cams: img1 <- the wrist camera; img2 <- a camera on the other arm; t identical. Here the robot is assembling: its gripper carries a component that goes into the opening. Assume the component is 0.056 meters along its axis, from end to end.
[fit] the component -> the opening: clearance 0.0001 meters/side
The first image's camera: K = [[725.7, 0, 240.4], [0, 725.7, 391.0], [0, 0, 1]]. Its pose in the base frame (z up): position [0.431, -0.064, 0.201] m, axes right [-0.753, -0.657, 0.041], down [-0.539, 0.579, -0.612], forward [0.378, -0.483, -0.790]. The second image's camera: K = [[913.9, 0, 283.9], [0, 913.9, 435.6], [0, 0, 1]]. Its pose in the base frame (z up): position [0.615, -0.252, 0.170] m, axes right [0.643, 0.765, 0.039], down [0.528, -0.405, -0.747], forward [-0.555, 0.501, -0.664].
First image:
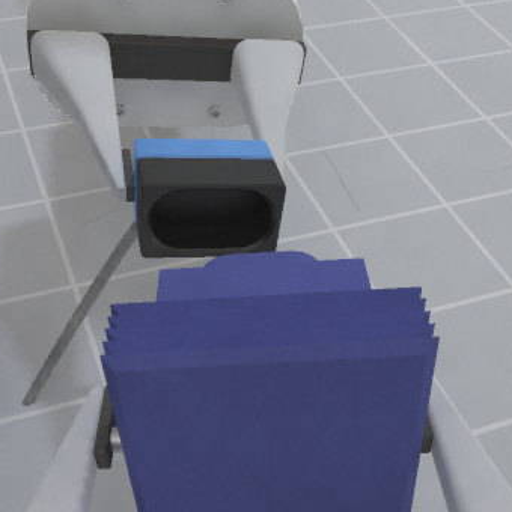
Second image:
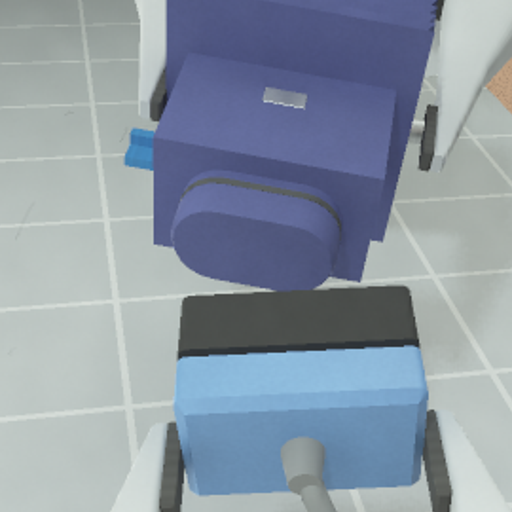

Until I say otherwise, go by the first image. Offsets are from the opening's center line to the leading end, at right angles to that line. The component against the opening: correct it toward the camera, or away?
toward the camera
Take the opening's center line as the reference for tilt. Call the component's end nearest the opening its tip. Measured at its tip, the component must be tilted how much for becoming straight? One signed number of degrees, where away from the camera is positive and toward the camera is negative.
-6°
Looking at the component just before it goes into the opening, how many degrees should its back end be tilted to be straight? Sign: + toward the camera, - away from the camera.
-6°
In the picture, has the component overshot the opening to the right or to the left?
It has overshot to the right.
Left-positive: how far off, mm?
-7 mm
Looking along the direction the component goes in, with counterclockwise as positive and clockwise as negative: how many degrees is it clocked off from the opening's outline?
9°
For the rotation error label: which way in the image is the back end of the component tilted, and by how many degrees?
Left, 8°
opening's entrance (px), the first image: (212, 222)
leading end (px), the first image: (261, 281)
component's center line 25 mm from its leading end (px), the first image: (265, 352)
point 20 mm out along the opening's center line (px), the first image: (226, 271)
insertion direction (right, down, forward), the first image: [-0.18, -0.71, 0.68]
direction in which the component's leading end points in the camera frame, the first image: [-0.02, -0.68, 0.74]
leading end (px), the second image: (252, 253)
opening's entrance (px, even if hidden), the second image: (297, 340)
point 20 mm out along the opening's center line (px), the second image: (294, 263)
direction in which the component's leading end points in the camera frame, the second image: [-0.15, 0.77, -0.62]
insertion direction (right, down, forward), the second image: [0.02, 0.74, -0.67]
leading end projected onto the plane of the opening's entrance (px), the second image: (251, 343)
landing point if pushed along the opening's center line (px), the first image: (242, 223)
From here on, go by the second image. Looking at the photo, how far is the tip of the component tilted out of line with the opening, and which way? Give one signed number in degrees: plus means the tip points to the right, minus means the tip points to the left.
-10°
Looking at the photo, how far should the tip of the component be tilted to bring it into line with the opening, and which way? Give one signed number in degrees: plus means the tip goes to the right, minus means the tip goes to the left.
10°
